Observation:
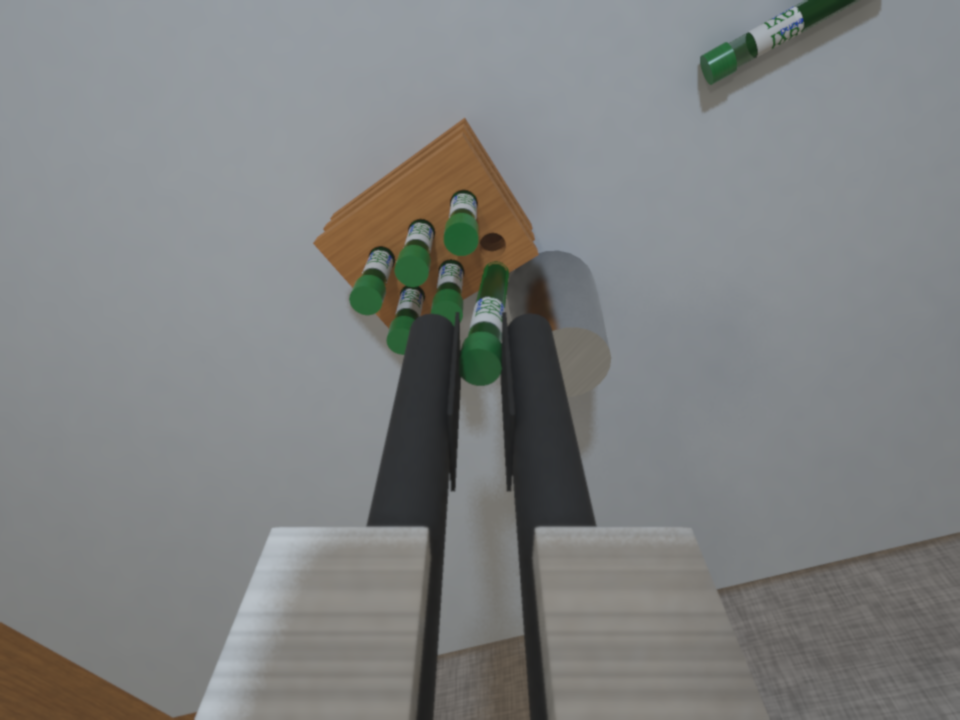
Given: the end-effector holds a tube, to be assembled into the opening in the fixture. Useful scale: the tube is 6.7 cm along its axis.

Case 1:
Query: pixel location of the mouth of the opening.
(492, 245)

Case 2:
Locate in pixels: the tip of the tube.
(496, 272)

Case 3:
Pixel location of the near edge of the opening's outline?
(491, 232)

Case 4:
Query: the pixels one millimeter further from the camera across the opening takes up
2.3

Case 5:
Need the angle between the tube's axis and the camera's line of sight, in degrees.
22

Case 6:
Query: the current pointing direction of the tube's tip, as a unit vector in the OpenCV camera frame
[0.09, -0.52, 0.85]

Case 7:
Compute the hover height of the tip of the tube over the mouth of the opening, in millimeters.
23.1

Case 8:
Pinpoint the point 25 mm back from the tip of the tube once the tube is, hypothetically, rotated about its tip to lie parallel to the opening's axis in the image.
(498, 304)

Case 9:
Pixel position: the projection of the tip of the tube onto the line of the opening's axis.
(493, 269)

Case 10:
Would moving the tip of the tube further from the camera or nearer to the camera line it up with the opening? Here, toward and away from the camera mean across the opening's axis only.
Nearer

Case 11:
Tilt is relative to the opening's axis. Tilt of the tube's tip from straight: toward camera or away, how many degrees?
Away, 3°

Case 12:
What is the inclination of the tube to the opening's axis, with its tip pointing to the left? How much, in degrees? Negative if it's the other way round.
-5

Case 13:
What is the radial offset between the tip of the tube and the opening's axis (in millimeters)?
1.5
